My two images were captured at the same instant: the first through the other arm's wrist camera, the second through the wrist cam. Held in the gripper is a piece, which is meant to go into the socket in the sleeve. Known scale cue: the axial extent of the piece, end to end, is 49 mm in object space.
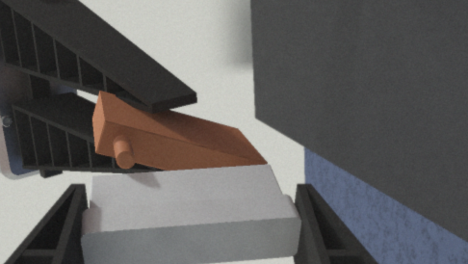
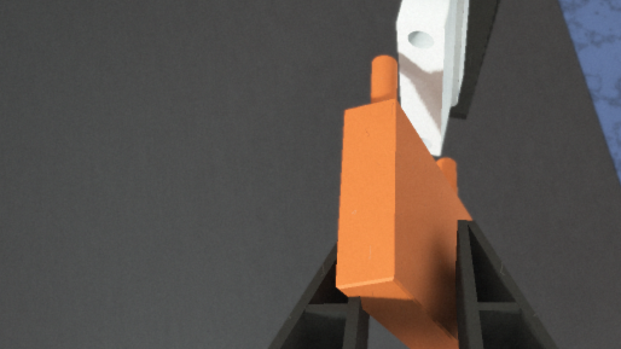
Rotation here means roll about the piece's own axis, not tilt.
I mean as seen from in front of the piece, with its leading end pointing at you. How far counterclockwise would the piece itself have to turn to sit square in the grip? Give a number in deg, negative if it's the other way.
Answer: +20.6
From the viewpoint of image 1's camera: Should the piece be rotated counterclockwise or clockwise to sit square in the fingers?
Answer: Counterclockwise
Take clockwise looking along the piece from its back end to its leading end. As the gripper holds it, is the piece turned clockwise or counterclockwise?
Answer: Counterclockwise
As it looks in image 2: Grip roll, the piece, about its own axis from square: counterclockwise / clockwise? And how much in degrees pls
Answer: 20.6 degrees counterclockwise
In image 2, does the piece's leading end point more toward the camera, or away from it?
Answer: Away
